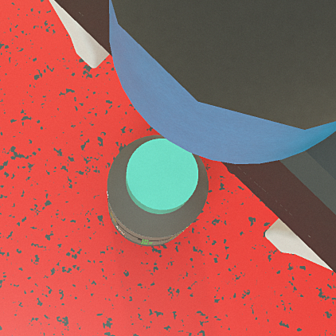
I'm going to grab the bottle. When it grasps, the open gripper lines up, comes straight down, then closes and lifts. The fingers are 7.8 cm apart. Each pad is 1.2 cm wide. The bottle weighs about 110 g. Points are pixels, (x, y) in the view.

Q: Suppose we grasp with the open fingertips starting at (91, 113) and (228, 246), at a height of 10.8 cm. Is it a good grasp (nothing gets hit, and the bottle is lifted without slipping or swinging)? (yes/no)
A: yes
